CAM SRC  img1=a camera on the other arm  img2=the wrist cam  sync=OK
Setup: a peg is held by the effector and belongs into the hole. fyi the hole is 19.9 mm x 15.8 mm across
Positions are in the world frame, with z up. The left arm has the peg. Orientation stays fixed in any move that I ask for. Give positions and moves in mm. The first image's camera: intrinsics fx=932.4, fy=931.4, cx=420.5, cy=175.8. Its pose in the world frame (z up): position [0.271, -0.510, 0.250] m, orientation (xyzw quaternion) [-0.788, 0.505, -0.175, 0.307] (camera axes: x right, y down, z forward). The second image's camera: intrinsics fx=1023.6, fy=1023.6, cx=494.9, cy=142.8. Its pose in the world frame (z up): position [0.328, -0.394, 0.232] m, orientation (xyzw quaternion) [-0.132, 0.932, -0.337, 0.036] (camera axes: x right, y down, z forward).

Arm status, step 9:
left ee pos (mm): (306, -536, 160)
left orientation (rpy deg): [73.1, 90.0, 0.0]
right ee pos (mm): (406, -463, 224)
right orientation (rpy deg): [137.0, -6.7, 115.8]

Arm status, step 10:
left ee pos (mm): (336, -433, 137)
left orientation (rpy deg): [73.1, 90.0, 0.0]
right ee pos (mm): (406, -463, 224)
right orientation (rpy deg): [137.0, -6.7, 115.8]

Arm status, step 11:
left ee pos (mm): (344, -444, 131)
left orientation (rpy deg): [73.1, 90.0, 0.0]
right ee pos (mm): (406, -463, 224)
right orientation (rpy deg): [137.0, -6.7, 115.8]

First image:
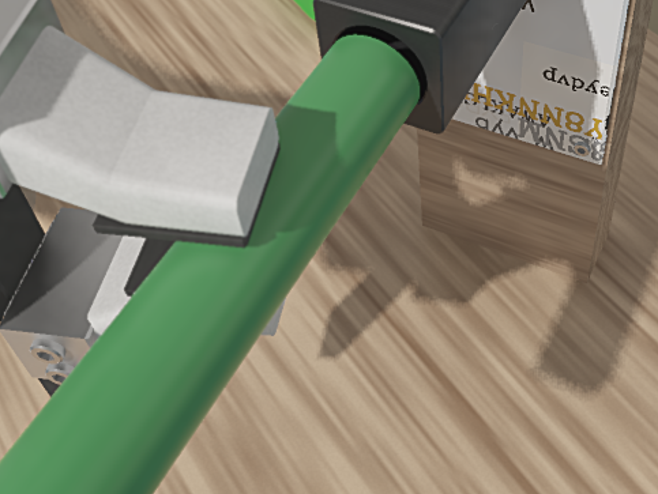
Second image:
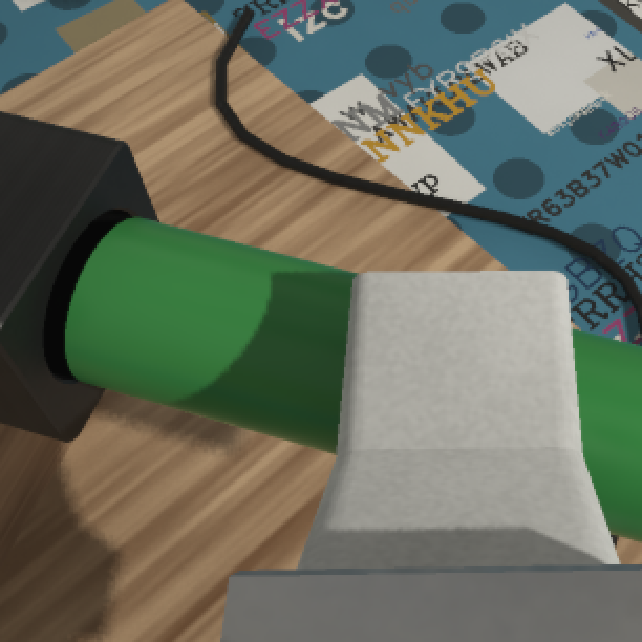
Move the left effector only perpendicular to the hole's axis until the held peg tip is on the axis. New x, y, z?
(344, -444, 131)
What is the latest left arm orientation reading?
[73.1, 90.0, 0.0]
